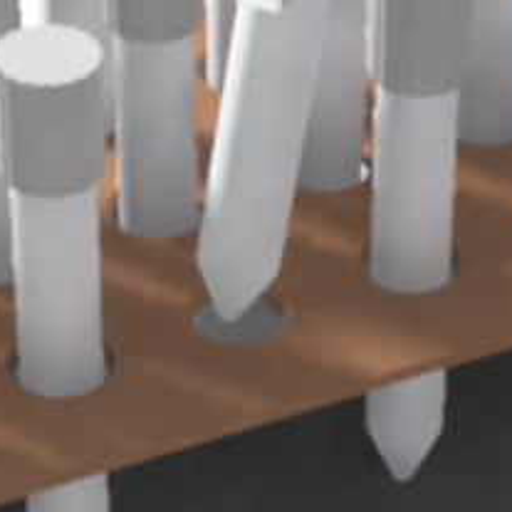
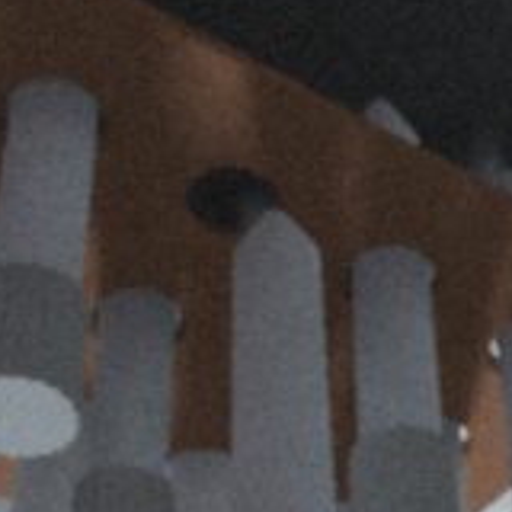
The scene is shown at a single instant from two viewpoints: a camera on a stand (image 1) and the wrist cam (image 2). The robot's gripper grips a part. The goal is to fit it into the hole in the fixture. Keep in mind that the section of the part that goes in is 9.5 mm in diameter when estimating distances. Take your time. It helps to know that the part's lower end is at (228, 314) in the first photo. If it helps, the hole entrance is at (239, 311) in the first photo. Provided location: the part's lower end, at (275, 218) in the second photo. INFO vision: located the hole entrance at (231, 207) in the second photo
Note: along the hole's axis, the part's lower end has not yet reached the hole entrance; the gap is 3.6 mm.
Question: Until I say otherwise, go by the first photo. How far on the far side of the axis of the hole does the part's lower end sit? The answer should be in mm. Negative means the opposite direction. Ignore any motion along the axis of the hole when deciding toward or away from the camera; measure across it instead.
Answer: -5
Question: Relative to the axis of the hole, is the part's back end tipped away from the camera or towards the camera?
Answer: towards
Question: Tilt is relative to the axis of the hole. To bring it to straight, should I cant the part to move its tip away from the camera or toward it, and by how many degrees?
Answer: Tip toward the camera, 6°
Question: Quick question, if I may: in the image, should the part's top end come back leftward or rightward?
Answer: It should come back 8° leftward.
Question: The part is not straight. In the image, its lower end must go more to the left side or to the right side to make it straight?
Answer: right
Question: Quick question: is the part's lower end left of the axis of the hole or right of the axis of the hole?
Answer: left
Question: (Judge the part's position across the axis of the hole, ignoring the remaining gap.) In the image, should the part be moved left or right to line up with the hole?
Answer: Right
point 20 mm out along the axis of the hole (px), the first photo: (239, 171)
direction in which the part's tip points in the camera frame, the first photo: [-0.18, 0.66, 0.73]
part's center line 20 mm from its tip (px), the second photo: (278, 324)
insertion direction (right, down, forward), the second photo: [-0.01, -0.80, 0.60]
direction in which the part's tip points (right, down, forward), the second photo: [-0.02, -0.69, 0.72]
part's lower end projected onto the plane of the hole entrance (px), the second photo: (275, 196)
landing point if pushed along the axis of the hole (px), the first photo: (228, 338)
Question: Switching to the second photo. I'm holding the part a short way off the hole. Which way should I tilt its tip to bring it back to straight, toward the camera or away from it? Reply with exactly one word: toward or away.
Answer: toward
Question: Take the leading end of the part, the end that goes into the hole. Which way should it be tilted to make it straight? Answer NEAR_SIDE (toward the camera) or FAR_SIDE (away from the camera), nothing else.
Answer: NEAR_SIDE
